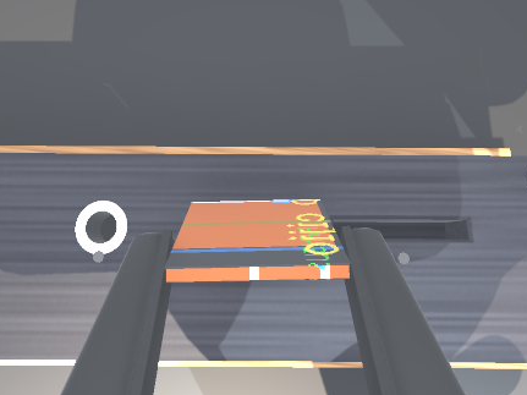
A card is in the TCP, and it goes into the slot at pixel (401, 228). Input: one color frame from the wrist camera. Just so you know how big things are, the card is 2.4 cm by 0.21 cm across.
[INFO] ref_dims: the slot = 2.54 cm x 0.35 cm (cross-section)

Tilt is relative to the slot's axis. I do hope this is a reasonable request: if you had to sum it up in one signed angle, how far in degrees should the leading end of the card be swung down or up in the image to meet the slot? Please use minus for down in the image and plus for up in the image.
-19°

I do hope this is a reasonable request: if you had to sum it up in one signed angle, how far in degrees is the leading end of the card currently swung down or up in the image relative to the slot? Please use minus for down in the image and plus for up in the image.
+19°

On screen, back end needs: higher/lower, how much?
Higher, 19°

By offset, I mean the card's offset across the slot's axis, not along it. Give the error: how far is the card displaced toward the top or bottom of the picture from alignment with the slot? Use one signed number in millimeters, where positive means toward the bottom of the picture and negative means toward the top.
-4 mm

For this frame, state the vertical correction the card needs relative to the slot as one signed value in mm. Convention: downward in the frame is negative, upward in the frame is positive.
-4 mm

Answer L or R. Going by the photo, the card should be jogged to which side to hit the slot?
R

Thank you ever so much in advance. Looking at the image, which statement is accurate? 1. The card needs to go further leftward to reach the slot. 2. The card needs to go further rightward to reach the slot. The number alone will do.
2

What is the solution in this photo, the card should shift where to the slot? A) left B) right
B

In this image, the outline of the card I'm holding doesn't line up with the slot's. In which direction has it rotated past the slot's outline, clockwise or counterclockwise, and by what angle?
Counterclockwise, 2°.

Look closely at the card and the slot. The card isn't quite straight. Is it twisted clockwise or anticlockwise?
anticlockwise

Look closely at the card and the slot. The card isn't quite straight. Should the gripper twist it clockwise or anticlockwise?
clockwise
